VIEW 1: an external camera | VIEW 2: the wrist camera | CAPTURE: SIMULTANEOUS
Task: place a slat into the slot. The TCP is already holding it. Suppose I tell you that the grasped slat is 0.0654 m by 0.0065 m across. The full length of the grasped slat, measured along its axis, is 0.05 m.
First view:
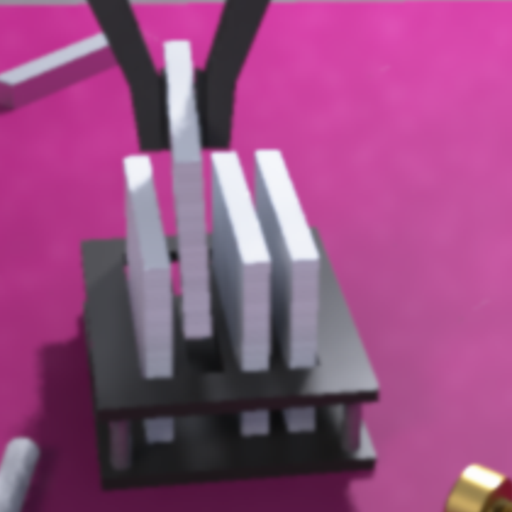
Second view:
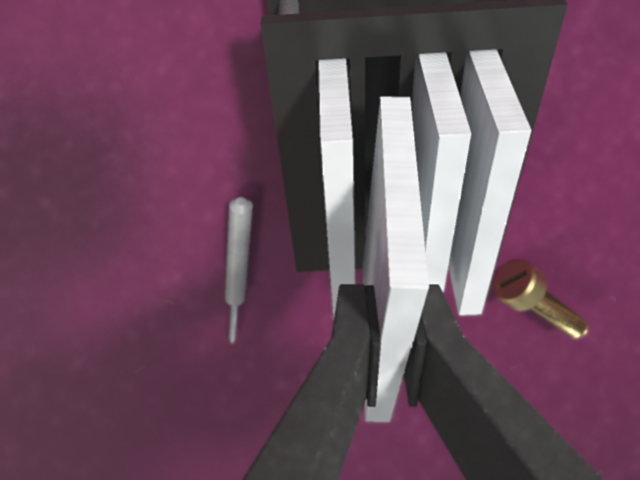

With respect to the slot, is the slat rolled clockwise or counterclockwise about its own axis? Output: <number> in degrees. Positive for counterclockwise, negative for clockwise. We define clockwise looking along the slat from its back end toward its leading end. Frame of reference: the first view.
-3

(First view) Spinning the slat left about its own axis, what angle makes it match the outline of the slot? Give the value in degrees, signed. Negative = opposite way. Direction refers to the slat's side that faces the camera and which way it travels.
-3

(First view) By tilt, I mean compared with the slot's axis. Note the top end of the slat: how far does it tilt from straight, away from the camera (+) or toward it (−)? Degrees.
-5°

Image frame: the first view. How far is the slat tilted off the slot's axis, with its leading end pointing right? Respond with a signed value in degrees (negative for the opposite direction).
2
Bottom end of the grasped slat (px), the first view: [191, 266]
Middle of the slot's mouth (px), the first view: [193, 307]
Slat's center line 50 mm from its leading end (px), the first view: [181, 97]
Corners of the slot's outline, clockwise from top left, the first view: [165, 251], [196, 249], [225, 372], [191, 374]
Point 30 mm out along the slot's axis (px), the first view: [192, 206]
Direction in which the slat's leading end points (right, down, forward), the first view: [0.01, 0.86, 0.52]
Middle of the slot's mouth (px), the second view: [380, 164]
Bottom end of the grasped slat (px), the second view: [382, 195]
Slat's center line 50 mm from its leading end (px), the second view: [390, 369]
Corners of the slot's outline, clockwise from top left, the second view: [364, 57], [401, 55], [391, 243], [364, 244]
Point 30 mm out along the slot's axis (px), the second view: [390, 243]
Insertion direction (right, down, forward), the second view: [-0.01, -0.74, 0.67]
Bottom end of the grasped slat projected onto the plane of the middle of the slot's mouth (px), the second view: [378, 164]
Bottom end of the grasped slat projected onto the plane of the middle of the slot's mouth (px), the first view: [192, 307]
